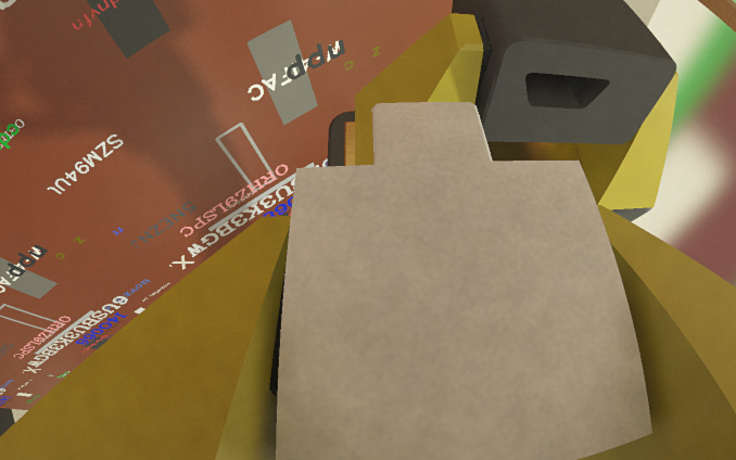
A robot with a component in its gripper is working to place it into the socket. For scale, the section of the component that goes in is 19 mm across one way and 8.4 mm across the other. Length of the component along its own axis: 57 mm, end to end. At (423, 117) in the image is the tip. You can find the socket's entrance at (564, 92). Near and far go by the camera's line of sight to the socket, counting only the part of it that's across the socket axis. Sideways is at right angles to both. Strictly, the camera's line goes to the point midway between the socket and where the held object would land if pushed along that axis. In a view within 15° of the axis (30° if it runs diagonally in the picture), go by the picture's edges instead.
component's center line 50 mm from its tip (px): (458, 411)
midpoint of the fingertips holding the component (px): (440, 231)
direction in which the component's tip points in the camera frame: [-0.02, -0.84, 0.54]
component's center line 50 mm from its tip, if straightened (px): (452, 411)
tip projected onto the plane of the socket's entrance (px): (421, 106)
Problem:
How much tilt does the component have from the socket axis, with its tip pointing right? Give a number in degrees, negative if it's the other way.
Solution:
-1.4
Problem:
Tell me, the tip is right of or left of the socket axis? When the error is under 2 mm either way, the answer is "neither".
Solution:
left
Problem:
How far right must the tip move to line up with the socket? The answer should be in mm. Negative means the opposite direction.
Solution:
+28.1
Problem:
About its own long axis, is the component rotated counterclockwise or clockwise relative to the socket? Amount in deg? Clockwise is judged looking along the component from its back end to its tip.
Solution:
counterclockwise, 0.2 degrees
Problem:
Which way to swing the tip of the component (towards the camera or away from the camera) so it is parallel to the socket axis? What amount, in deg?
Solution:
towards, 1.6 degrees
